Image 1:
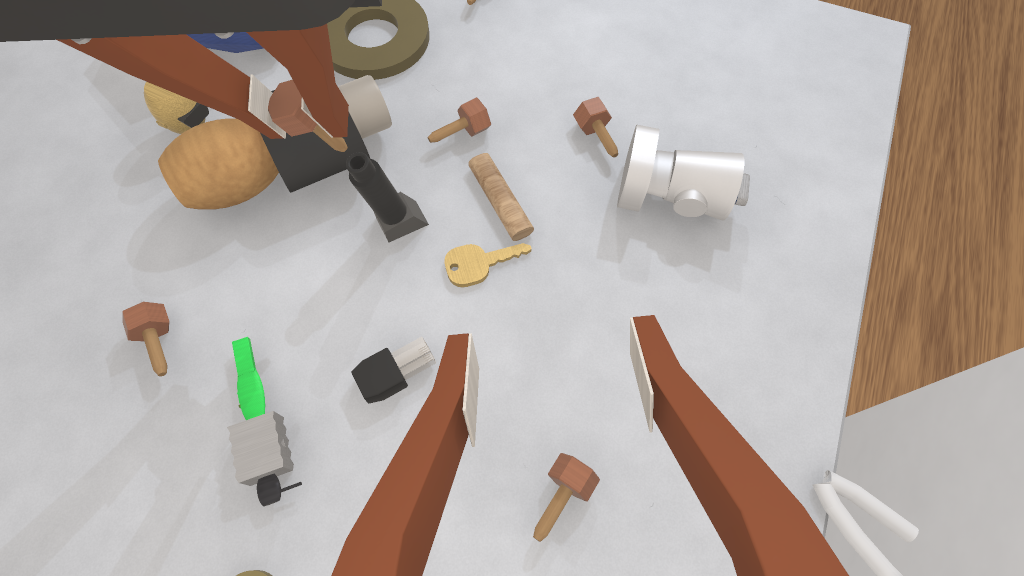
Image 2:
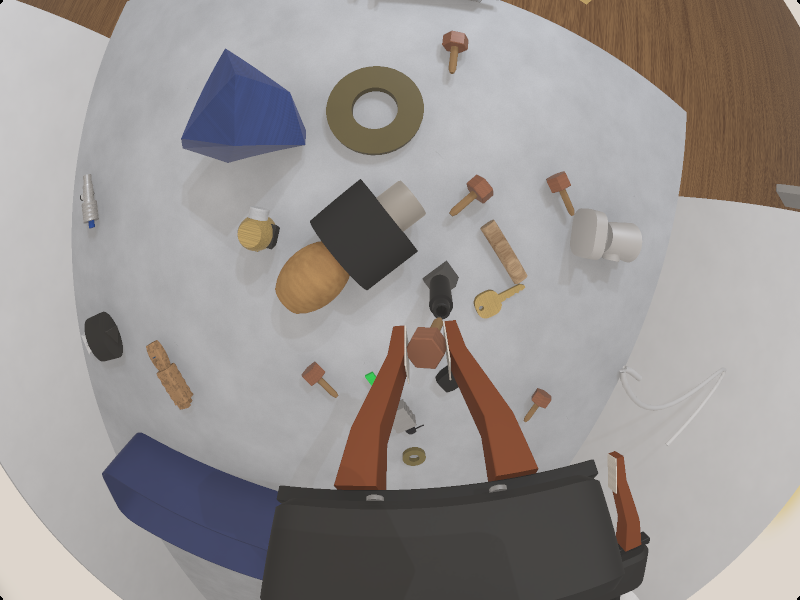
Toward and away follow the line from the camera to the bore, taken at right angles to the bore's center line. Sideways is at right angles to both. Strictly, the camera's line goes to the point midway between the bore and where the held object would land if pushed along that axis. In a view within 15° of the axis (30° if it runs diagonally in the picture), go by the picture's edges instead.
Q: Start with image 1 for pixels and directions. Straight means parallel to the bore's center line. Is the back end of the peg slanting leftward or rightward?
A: It slants leftward.

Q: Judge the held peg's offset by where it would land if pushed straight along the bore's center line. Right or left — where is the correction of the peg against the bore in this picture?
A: Right

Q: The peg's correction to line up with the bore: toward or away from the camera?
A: Toward

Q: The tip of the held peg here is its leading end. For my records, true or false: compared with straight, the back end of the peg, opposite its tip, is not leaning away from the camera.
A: False
